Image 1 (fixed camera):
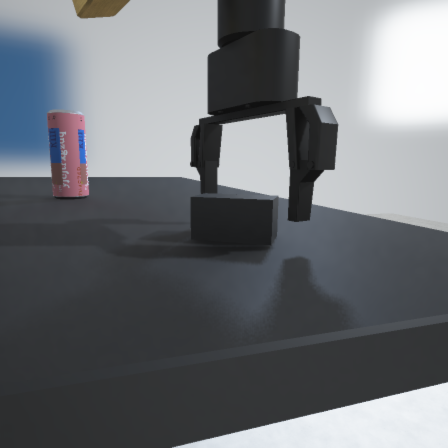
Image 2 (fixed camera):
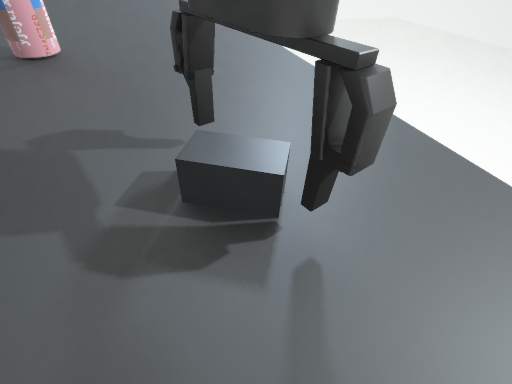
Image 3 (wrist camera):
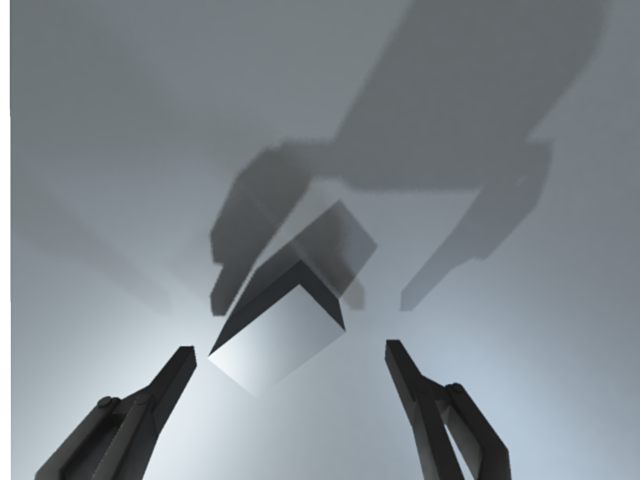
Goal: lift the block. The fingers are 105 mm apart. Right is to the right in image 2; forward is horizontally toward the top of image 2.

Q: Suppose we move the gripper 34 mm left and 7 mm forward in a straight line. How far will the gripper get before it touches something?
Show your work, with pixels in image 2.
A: Path of the gripper's tip: (249, 155) to (198, 148)
Height above the table: 19 mm to 19 mm
After 16 mm, a finger hits the block at (281, 193).
Answer: About 16 mm
